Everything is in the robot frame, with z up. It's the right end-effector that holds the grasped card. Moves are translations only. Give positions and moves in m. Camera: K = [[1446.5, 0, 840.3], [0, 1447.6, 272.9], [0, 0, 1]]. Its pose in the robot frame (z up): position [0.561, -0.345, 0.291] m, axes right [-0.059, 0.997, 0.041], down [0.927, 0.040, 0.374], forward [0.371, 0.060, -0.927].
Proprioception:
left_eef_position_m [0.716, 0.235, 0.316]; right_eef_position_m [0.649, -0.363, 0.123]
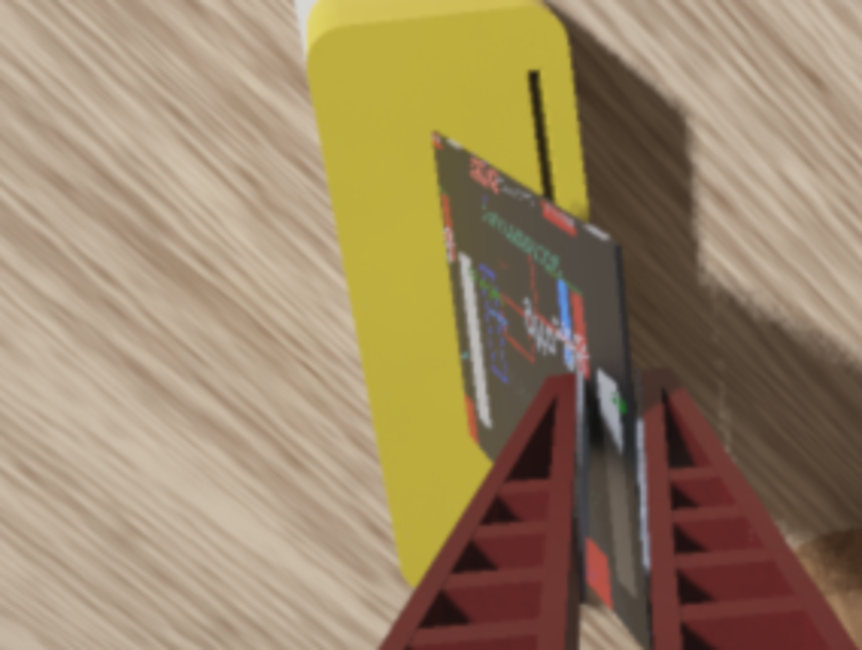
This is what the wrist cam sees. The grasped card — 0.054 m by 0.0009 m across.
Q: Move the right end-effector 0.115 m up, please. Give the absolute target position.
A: [0.649, -0.363, 0.238]
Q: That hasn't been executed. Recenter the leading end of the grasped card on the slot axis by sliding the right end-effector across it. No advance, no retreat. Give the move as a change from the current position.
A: [-0.003, 0.020, -0.006]
